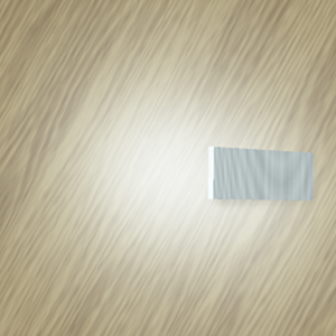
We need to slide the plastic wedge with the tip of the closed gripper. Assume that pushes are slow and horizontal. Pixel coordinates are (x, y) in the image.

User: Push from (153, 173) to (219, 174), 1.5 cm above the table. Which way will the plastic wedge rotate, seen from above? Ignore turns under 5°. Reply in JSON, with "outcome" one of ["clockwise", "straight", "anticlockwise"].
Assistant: {"outcome": "straight"}
